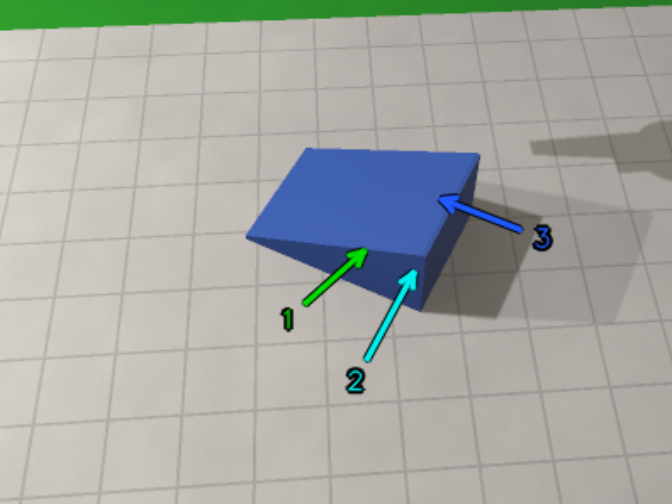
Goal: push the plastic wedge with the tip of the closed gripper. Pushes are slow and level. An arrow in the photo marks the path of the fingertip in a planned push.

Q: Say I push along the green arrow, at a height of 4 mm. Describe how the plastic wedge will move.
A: It slides along with almost no turn.
